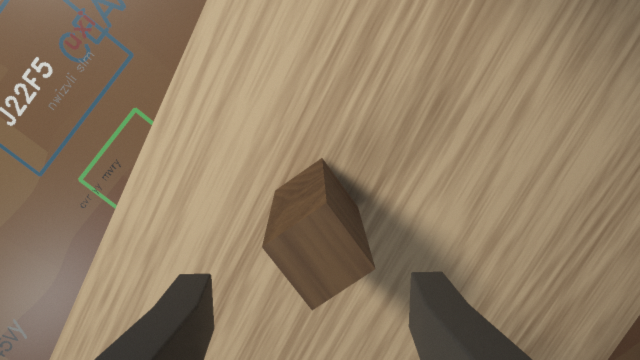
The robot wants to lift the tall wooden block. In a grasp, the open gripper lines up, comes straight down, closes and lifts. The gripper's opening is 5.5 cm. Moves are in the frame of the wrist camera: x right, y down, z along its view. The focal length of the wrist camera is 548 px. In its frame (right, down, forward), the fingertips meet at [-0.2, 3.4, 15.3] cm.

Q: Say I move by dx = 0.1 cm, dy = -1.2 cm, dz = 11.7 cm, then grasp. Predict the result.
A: It's held firmly, and lifts cleanly.
